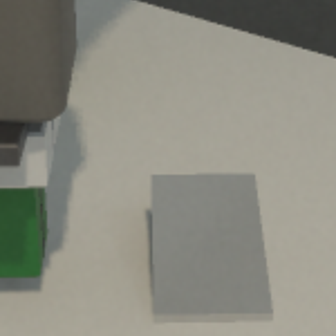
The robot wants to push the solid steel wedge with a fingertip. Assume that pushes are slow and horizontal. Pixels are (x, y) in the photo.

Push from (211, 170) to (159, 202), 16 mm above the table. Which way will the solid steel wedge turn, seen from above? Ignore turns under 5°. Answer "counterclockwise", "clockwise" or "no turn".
counterclockwise

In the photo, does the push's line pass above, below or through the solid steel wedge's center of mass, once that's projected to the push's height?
Above it

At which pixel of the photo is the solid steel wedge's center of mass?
(206, 240)
